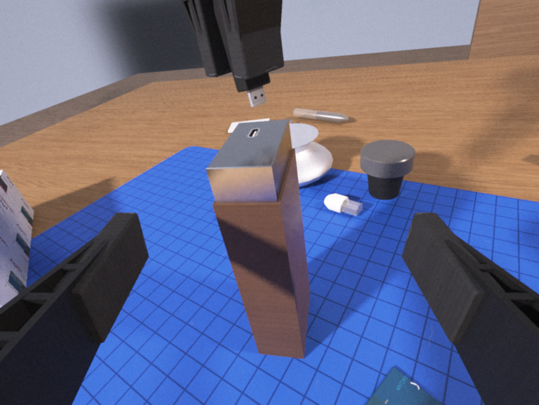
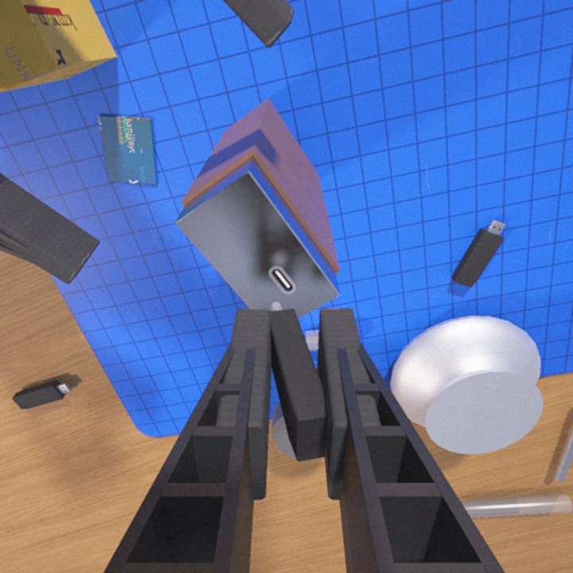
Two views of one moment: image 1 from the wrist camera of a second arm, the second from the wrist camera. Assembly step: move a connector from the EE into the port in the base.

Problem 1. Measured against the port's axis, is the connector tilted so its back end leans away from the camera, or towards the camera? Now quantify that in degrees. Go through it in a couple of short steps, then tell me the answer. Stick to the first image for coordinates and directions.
Tip at (259, 104)
10 mm back along its center line: (252, 80)
If it were straight, that would be at (254, 80)
The difference has a component of 0.9 px away from the camera
At about 0.55 px/mm, that's 0.9 / 0.55 = 1.6 mm
Its back end leans asin(1.6 / 10) = 9° that way, so its tip points towards the camera
=> Away, 9°

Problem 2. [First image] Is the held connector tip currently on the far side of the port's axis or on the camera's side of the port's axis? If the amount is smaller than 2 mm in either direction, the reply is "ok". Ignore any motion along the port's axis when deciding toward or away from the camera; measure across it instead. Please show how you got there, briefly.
The first image: tip at (259, 104), port at (253, 132)
The second image: tip at (275, 314), port at (282, 280)
Let g be the gap along the axis, d the offset away from the first image's camera, and s the offset to the right in the first image
s ≈ 4.3 mm
In the first image it looks 11.0 mm out along the axis: 0.93 g + 0.36 d - 0.01 s = 11.0
In the second image it looks -1.6 mm across the axis (right is positive): 0.79 d - 0.62 s = -1.6
Solving: g = 11.4 mm, d = 1.3 mm
=> ok

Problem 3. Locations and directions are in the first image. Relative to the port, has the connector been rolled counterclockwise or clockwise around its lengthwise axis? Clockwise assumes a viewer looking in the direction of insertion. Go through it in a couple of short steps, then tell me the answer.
Across its tip, its midline runs from (251, 107) to (265, 101)
Matched to the port, that would run from (256, 106) to (261, 102)
So it's rolled about 35° clockwise
=> Clockwise

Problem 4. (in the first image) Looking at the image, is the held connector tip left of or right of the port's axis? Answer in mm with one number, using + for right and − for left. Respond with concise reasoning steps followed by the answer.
Tip at (259, 104), port at (253, 132)
Gap along the axis ≈ 11.3 mm
Pushed straight in, it lands at (263, 129)
Its miss has a component of 9.8 px right
Scale that way ≈ 2.26 px/mm
Offset = 9.8 / 2.26 = 4.3 mm
=> 4.3

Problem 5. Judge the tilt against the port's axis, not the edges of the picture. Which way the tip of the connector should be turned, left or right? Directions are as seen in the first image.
It should be turned to the left.

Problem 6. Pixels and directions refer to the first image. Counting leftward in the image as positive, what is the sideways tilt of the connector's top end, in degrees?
6°

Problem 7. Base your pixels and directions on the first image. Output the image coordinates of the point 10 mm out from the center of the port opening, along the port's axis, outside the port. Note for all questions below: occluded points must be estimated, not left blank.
(249, 110)

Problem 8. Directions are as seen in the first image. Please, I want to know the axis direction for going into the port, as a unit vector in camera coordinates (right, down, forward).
[0.14, 0.82, 0.56]

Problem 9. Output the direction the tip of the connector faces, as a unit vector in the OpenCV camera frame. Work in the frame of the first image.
[0.25, 0.88, 0.41]

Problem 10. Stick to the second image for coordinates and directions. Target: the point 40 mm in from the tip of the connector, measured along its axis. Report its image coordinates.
(310, 431)

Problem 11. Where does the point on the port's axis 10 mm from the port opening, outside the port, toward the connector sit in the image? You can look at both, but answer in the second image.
(282, 298)

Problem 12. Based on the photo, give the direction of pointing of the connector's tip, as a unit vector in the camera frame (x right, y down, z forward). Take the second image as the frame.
[-0.19, -0.52, 0.83]

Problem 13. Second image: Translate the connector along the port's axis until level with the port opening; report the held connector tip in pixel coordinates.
(276, 292)

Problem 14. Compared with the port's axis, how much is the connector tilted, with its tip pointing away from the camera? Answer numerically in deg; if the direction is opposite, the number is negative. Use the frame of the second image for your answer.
-1

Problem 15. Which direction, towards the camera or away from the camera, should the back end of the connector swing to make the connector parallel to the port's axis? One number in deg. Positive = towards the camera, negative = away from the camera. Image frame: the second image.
1
